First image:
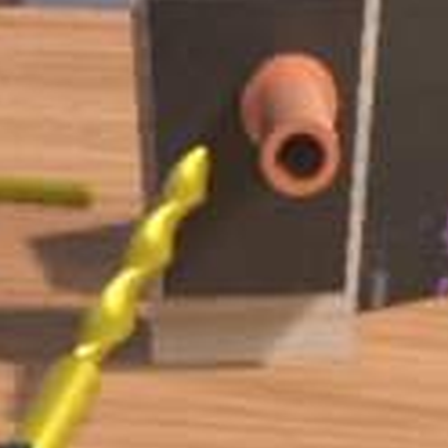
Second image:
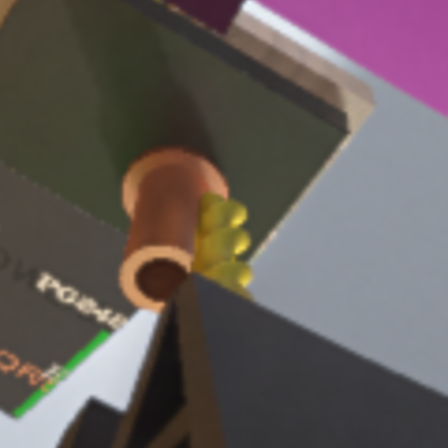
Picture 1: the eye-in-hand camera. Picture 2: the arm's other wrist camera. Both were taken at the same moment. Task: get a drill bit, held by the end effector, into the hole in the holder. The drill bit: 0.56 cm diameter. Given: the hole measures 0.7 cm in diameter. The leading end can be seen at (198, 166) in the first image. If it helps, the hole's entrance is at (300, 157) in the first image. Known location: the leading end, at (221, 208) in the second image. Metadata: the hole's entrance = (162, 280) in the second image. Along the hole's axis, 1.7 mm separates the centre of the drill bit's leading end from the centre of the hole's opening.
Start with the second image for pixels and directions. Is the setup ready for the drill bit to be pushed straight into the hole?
No. Tilt the drill bit's tail end 21° away from the camera, pivoting on its leading end. Move the drill bit 6.0 mm left and 12.5 mm away from the camera. Then slide it straight in.
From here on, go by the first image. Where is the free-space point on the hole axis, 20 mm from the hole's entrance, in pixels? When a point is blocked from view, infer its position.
(314, 219)
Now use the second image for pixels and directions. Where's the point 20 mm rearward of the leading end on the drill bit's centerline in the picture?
(221, 246)
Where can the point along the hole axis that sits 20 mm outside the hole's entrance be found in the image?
(148, 385)
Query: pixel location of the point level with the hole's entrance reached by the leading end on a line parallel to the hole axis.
(222, 200)
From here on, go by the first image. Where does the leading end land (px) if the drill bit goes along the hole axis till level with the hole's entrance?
(198, 162)
